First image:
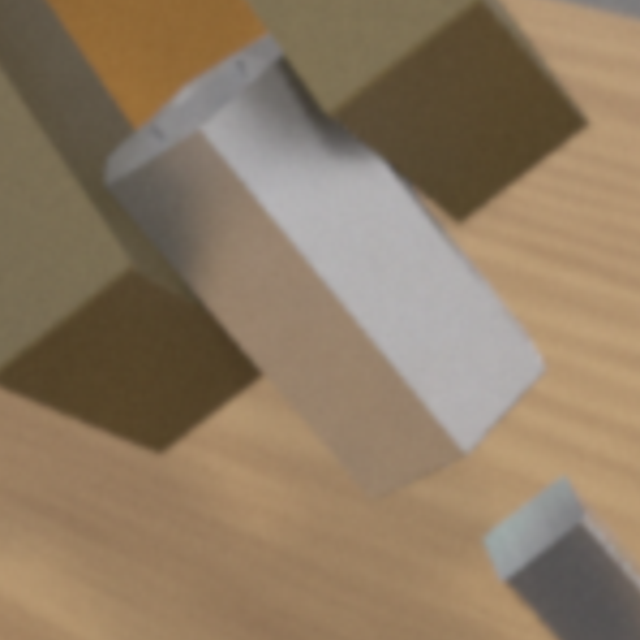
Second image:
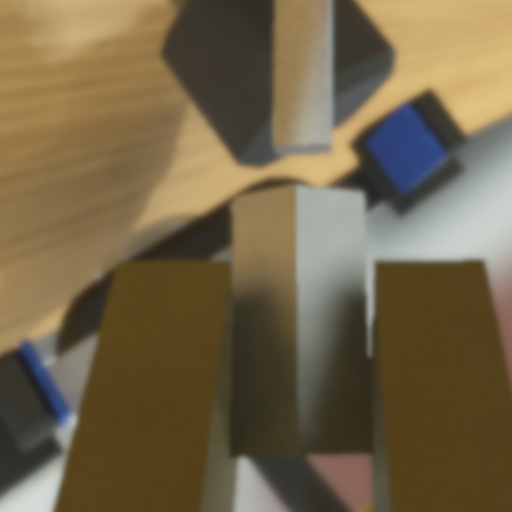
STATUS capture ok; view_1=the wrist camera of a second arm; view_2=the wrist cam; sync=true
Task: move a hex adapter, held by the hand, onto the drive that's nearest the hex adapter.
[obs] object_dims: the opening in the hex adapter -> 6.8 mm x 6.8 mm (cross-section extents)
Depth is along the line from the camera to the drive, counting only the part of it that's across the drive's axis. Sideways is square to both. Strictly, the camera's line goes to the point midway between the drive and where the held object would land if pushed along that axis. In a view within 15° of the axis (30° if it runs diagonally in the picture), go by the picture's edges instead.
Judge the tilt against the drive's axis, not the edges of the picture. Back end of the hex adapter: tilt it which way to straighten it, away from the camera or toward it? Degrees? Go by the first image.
Toward the camera, 6°
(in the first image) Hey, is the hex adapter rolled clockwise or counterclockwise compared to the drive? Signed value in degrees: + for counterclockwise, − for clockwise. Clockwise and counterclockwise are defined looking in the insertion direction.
1
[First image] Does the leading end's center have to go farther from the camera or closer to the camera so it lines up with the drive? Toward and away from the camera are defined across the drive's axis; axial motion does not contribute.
Closer
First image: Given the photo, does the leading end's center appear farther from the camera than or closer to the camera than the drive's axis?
Farther
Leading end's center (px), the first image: [454, 419]
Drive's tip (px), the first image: [533, 527]
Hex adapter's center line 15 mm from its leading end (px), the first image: [297, 226]
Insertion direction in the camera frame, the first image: [0.54, 0.68, 0.50]
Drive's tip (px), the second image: [303, 149]
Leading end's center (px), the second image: [301, 201]
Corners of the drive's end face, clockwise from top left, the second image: [272, 144], [331, 143], [332, 154], [276, 155]
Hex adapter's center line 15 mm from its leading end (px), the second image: [302, 354]
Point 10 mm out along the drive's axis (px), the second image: [303, 241]
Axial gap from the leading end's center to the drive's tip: 6.4 mm
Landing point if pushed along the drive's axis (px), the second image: [301, 140]
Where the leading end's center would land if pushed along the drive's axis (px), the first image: [517, 491]
